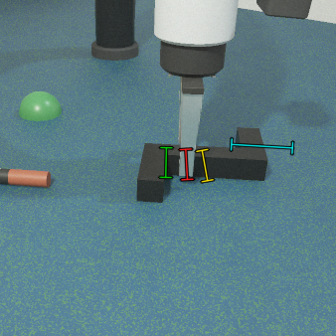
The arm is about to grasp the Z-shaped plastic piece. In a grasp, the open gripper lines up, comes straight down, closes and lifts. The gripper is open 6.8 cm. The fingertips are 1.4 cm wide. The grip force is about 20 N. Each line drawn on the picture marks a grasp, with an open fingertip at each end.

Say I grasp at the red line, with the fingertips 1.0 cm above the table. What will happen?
It's held firmly, and lifts cleanly.
